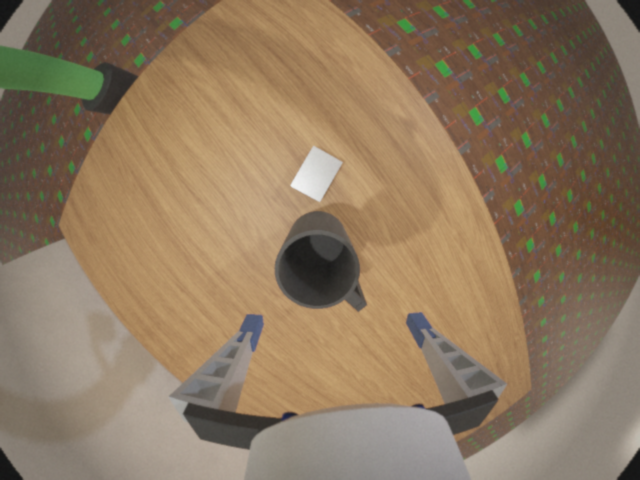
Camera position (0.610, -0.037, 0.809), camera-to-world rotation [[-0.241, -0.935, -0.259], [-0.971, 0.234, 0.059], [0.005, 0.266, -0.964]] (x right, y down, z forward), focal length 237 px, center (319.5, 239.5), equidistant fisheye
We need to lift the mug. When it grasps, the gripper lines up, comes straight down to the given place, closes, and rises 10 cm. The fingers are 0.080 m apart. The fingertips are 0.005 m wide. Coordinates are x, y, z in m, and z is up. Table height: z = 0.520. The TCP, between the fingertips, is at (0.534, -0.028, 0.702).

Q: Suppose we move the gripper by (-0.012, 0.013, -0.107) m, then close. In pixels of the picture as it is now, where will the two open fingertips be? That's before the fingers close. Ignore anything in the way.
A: (278, 270) and (359, 270)

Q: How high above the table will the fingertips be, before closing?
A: 0.075 m

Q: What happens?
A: It's held firmly, and lifts cleanly.
